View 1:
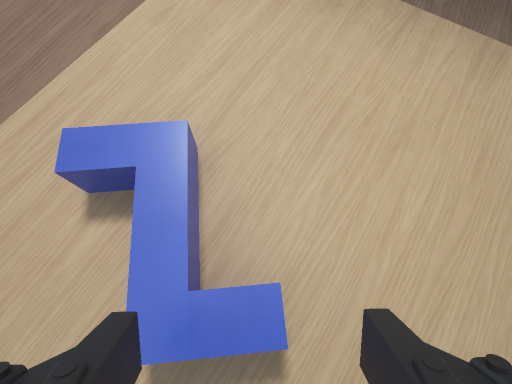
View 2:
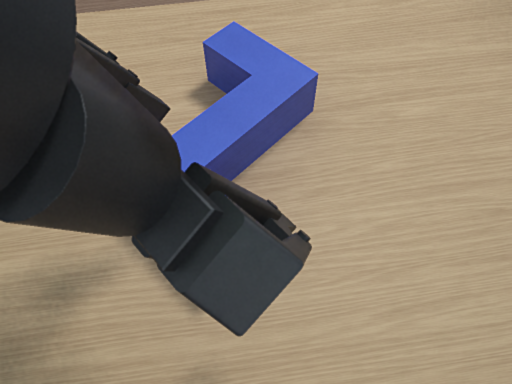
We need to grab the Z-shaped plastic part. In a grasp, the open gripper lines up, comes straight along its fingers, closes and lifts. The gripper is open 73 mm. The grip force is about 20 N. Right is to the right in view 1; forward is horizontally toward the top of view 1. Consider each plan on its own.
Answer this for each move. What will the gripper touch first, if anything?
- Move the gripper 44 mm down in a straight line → The Z-shaped plastic part
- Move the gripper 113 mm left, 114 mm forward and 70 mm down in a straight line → The Z-shaped plastic part
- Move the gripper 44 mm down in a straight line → The Z-shaped plastic part
